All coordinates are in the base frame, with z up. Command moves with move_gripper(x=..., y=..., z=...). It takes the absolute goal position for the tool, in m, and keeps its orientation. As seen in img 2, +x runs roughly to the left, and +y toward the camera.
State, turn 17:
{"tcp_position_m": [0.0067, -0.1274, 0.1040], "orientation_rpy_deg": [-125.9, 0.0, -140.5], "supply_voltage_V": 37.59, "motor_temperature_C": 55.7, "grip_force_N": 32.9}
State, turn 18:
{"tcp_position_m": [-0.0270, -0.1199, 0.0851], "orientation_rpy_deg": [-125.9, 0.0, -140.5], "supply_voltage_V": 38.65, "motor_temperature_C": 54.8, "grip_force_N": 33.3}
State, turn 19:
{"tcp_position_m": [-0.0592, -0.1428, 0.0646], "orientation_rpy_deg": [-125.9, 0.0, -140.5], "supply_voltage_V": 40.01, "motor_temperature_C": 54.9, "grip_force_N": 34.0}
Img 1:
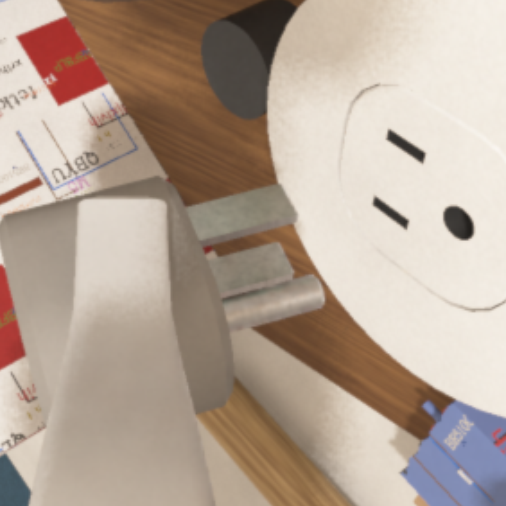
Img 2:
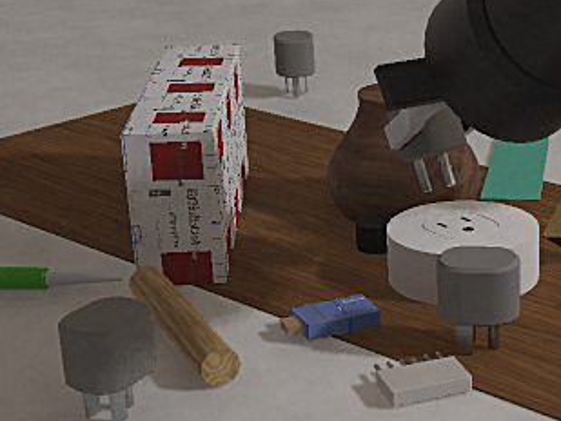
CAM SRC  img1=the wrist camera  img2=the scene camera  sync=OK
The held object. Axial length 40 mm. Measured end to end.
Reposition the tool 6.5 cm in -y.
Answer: move_gripper(x=-0.0592, y=-0.2078, z=0.0646)
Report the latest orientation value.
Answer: [-125.9, 0.0, -140.5]
